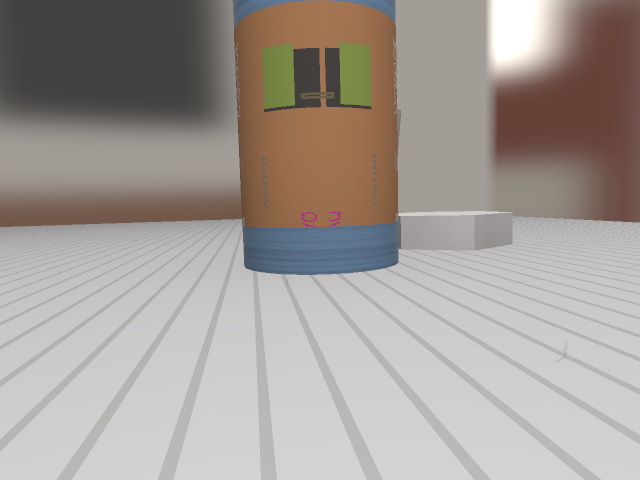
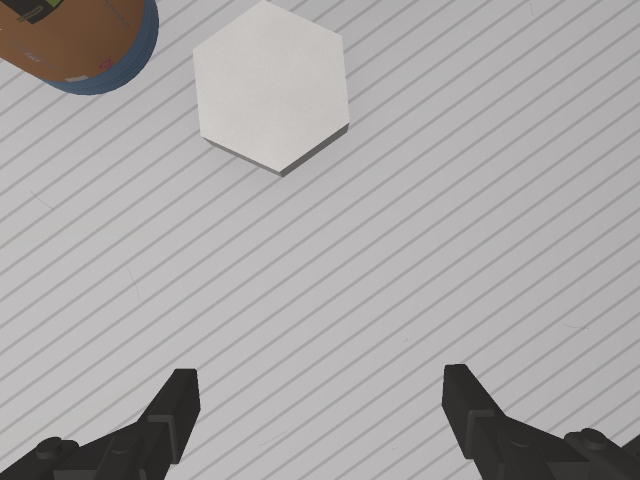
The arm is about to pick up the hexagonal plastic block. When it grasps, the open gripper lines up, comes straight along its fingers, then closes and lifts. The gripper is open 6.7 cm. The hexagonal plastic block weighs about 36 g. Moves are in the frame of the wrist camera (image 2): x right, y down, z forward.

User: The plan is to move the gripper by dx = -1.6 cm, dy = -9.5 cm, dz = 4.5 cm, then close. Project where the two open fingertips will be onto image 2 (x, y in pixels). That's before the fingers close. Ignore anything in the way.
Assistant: (191, 99) and (367, 96)

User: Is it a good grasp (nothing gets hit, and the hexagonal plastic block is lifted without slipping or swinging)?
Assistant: Yes.

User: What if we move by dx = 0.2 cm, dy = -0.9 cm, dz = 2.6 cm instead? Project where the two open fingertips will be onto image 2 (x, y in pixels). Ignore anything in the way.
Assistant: (227, 335) and (426, 332)

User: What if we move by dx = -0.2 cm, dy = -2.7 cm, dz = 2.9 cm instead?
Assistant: (216, 280) and (411, 277)
